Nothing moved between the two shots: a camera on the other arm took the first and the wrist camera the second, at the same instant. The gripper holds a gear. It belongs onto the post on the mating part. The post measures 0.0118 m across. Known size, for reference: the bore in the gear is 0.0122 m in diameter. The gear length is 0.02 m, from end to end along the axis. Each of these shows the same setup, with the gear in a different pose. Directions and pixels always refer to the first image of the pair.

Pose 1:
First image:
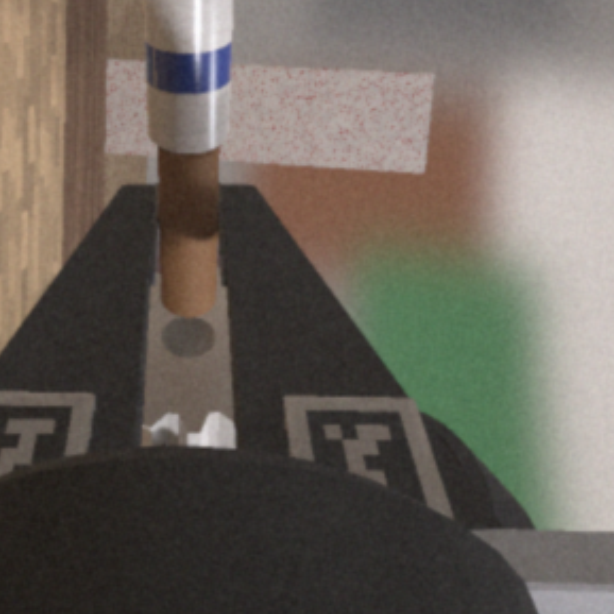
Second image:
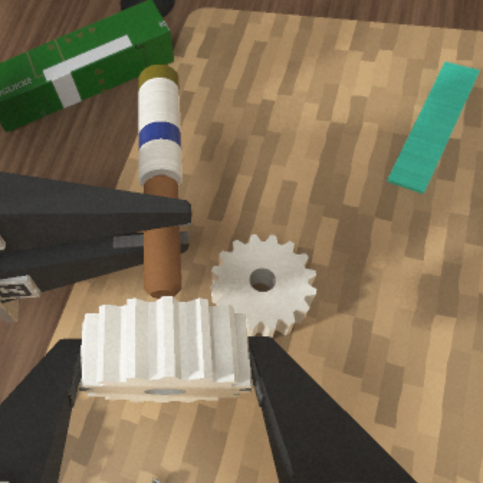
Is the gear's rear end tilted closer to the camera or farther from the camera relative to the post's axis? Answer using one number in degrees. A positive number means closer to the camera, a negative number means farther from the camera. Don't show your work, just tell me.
0
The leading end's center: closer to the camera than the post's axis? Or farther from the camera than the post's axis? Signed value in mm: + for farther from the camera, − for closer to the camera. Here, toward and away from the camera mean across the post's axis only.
0.0
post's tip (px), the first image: [188, 304]

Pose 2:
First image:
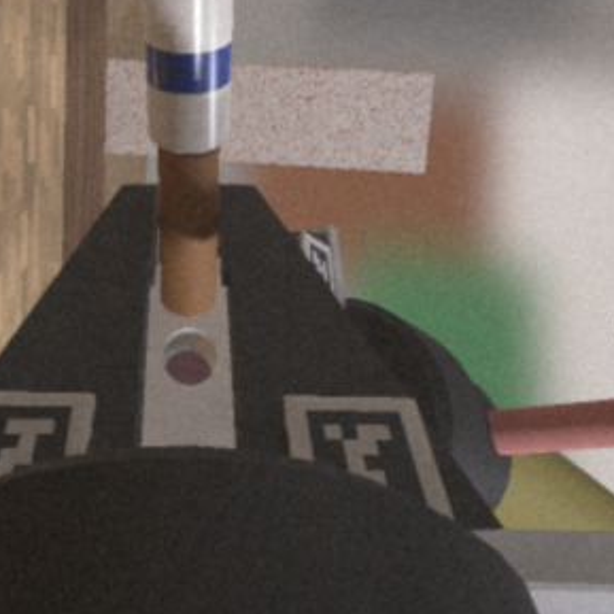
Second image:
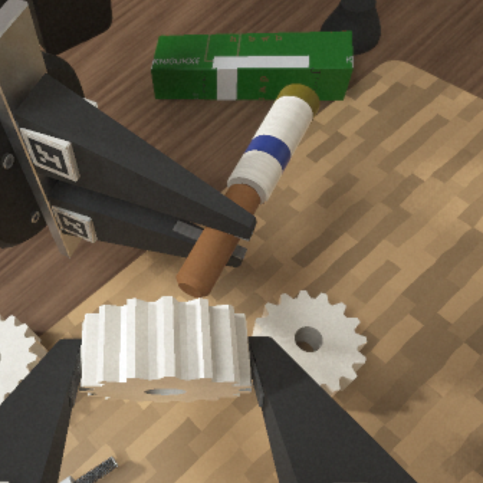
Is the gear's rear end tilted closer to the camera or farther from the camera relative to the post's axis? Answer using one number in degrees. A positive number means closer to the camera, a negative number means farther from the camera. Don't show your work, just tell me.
-30
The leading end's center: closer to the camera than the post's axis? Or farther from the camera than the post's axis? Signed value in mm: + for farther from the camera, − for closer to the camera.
-1.7
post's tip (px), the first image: [188, 304]
